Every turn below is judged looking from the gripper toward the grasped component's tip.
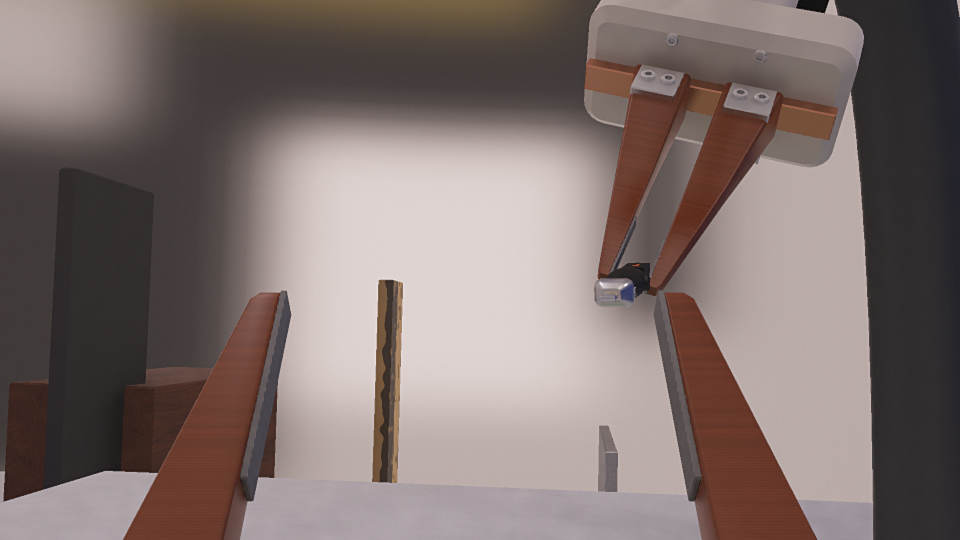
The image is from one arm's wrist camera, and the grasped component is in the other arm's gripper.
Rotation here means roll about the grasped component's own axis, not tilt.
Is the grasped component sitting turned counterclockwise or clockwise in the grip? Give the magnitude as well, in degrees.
Clockwise, 15 deg

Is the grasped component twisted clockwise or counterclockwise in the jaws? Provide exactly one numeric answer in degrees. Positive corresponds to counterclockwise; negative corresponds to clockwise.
-15

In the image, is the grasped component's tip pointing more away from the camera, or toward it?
Toward
